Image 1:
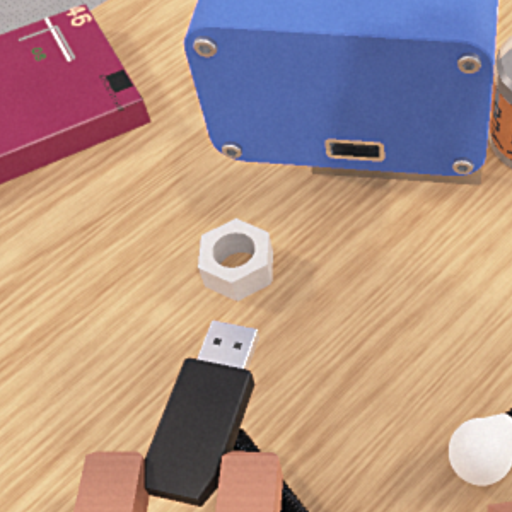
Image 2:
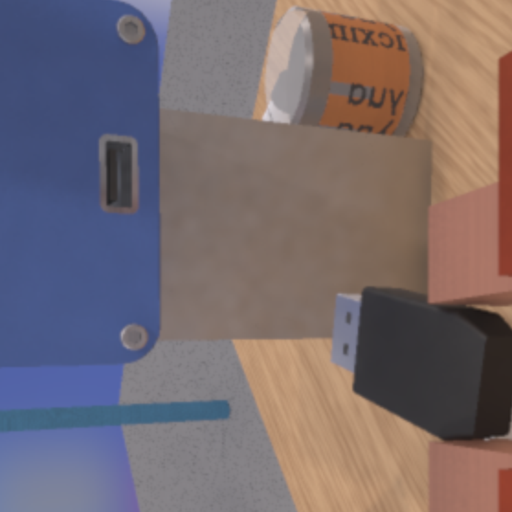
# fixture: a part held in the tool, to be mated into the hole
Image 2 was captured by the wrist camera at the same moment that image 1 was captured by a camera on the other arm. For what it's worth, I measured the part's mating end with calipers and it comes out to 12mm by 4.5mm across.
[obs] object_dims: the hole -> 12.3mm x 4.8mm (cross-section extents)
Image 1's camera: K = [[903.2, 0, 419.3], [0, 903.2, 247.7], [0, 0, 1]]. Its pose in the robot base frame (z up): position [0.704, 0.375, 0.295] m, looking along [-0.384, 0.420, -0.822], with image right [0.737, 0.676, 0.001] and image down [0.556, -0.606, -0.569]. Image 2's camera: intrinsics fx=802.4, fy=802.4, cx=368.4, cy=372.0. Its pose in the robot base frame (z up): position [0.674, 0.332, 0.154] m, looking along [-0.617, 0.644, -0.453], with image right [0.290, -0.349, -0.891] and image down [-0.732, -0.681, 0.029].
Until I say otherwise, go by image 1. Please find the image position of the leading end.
[236, 328]
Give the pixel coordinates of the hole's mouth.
[355, 150]
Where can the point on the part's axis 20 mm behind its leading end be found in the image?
[209, 399]
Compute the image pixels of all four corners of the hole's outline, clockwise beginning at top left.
[329, 142], [379, 145], [380, 158], [331, 154]
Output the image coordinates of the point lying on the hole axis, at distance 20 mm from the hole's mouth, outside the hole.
[344, 214]
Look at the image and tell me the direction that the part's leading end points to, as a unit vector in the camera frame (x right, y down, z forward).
[0.21, -0.81, 0.55]
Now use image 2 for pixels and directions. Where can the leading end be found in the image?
[344, 328]
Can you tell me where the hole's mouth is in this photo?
[119, 174]
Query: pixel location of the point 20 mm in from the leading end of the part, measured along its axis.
[401, 350]
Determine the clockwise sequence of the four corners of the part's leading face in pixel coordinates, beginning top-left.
[336, 293], [359, 294], [353, 362], [329, 362]
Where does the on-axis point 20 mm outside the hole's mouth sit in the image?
[140, 160]
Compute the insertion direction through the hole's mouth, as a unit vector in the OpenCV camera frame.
[-0.45, -0.10, 0.89]
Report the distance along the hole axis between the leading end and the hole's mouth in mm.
35.0 mm
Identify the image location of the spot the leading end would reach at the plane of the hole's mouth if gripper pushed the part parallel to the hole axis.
[274, 320]
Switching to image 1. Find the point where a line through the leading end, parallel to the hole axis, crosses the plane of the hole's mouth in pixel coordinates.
[261, 218]
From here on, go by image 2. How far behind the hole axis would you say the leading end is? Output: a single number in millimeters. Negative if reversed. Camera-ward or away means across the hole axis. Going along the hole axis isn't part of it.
26.3
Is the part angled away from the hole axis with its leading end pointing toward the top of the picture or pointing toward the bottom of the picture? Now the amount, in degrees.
7° up
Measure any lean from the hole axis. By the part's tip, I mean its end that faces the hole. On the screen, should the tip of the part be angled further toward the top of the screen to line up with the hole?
No
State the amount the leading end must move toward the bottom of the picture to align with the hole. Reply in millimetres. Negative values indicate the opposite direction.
-32.9
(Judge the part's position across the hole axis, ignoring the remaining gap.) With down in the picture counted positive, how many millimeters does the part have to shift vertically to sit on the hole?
-32.9 mm
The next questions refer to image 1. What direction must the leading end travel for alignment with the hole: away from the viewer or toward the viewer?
toward
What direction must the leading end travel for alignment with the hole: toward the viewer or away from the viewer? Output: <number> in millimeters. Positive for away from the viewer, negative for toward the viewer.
-37.0
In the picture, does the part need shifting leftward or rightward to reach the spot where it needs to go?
It needs shifting rightward.
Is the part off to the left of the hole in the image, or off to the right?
It's off to the left.
